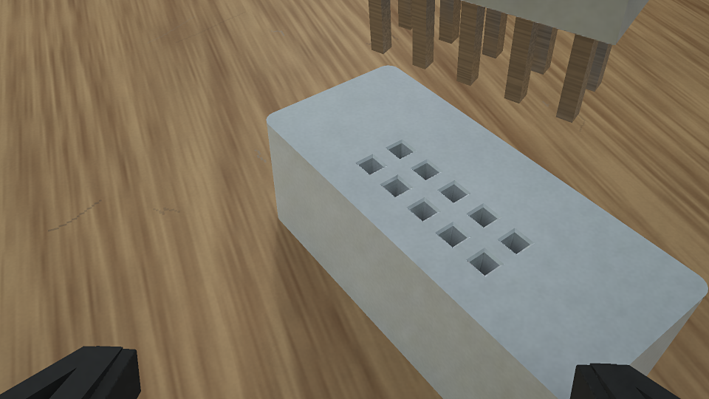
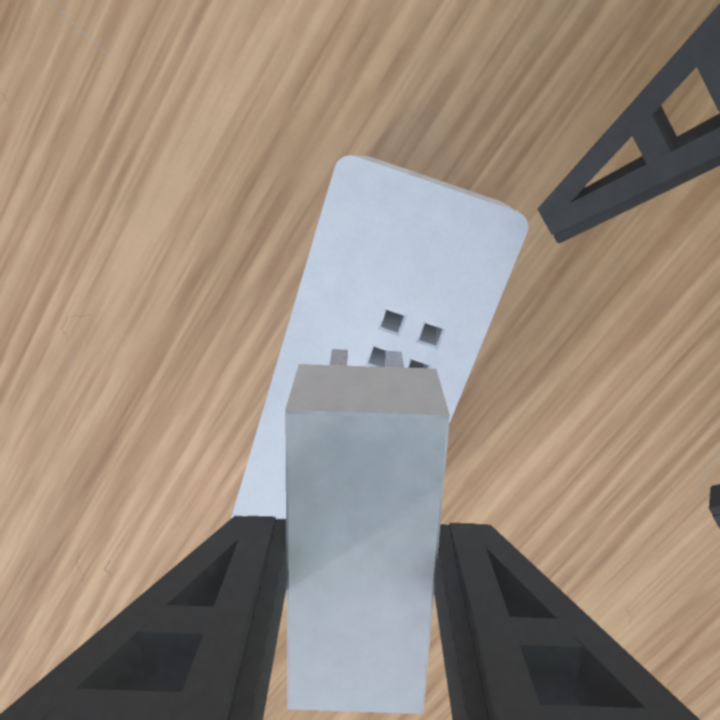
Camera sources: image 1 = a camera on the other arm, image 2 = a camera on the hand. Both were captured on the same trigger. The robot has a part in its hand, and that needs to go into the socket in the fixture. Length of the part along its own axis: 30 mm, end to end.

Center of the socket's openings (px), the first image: (439, 200)
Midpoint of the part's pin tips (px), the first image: (480, 65)
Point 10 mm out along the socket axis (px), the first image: (445, 161)
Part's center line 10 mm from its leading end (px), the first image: (485, 7)
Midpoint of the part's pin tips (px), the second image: (362, 453)
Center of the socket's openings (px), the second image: (385, 399)
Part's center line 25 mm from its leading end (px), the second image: (361, 552)
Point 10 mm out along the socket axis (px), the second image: (381, 418)
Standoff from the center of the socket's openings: 30.2 mm
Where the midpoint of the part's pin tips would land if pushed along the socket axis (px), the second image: (378, 387)
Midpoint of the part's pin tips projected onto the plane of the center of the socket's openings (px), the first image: (455, 201)

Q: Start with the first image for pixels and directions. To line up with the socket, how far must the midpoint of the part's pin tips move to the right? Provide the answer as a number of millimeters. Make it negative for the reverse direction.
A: -3.0

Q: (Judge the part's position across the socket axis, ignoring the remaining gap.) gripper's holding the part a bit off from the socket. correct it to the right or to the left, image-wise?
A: to the left

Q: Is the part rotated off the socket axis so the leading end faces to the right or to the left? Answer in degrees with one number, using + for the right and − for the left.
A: 4

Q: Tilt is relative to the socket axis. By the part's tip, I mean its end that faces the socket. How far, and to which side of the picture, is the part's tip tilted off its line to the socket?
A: 4° to the right

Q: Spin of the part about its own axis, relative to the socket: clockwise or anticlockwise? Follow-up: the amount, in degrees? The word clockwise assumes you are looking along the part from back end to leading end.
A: Anticlockwise, 16°

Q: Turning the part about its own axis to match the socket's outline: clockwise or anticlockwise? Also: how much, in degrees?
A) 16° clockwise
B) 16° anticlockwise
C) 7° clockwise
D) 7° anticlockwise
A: A

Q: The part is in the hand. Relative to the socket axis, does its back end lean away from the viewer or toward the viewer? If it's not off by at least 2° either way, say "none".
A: Toward
